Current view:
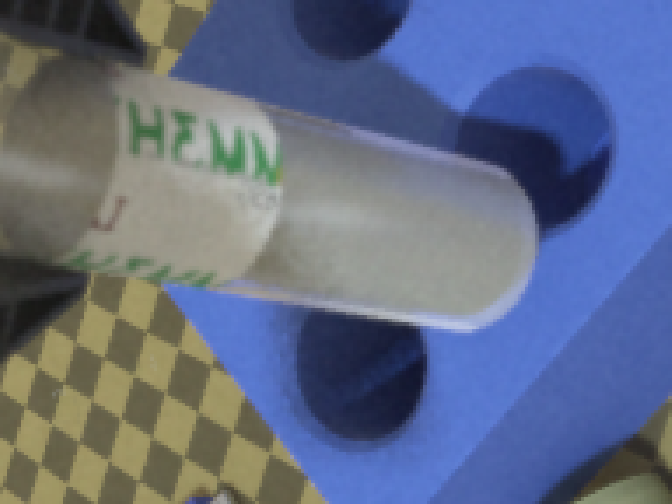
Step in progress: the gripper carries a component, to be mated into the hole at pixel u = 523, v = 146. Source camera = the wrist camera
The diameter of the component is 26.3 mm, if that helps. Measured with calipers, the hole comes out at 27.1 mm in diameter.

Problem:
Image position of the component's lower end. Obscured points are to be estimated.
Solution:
(469, 246)
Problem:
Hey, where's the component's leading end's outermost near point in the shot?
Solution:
(531, 261)
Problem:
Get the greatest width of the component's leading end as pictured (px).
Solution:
152
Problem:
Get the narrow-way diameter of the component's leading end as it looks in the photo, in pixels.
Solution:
122
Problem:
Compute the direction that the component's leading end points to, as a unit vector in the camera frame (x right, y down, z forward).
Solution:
[0.82, 0.19, 0.55]
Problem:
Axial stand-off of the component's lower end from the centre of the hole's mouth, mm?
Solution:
10.1 mm
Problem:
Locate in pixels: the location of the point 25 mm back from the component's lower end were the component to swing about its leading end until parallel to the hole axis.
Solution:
(375, 231)
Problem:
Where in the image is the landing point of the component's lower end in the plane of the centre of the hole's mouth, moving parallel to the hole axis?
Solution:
(503, 251)
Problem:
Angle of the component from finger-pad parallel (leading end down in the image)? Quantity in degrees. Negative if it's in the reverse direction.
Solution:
1
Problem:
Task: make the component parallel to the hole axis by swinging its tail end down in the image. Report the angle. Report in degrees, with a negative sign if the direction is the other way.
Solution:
1
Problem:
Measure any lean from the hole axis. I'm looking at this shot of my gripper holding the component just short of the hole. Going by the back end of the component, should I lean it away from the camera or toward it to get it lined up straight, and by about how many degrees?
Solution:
Toward the camera, 9°
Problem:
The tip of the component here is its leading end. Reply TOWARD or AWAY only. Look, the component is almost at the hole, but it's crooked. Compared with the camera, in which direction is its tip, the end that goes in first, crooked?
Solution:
TOWARD
